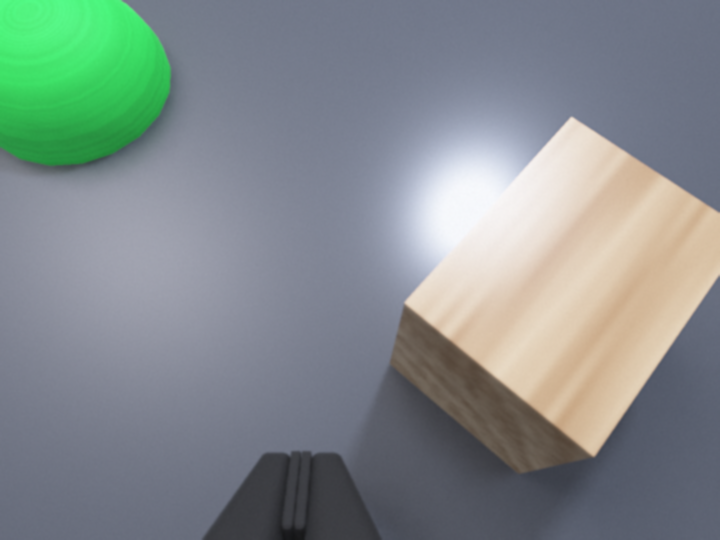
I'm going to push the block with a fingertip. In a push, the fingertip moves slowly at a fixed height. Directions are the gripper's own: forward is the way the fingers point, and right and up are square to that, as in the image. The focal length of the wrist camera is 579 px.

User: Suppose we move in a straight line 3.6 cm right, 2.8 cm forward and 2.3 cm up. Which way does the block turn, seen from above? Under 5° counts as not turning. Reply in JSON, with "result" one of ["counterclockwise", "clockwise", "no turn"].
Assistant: {"result": "clockwise"}

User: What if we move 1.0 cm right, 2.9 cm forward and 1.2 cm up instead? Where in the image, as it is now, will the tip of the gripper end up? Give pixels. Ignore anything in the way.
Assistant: (351, 346)

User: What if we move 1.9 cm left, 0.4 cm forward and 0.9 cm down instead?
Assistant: (218, 496)
